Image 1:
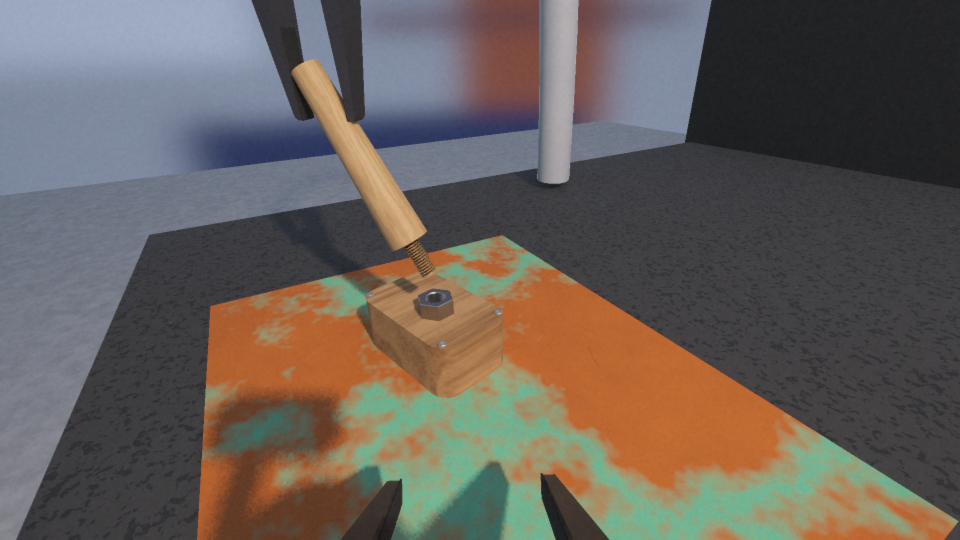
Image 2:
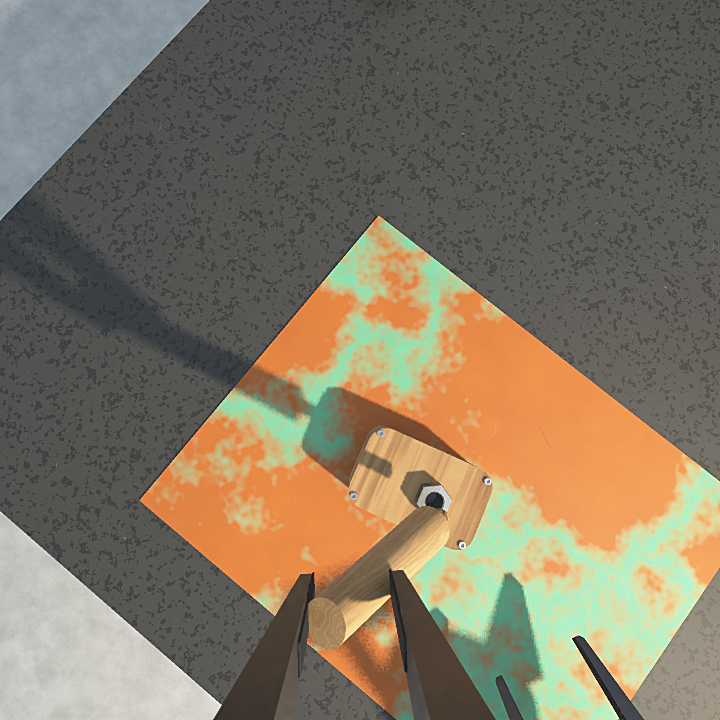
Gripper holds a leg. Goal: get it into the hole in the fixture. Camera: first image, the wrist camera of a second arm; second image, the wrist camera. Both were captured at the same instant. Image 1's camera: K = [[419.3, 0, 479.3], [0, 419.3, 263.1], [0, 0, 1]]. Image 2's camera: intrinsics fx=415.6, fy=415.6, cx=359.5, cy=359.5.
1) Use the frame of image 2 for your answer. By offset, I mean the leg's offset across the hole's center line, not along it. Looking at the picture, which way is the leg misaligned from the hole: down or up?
Down

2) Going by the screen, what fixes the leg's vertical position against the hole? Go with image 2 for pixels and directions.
Bring it higher

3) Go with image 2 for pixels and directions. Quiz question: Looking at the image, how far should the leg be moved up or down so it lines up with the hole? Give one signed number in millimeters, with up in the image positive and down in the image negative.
+4.1 mm

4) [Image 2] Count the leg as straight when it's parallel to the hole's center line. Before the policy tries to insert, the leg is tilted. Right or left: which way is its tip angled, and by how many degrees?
Right, 28.7 degrees

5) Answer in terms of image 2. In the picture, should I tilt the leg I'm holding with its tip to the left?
Yes
